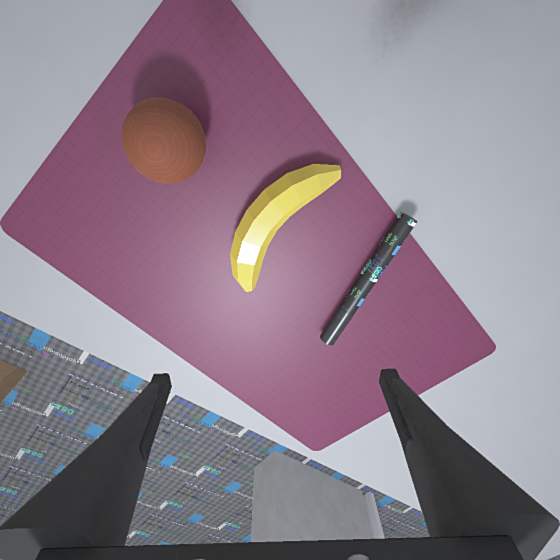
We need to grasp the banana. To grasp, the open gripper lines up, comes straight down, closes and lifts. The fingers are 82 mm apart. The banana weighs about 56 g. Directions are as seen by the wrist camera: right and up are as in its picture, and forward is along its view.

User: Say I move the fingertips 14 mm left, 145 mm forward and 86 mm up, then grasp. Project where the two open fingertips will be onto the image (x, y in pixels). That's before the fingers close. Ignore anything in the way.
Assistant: [210, 222] and [310, 221]

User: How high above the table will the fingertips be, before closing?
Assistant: 9 mm

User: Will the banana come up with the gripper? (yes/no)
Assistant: yes

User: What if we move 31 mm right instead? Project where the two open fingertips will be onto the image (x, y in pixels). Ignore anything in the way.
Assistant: [251, 379] and [458, 375]

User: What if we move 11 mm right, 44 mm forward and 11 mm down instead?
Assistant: [218, 377] and [375, 373]
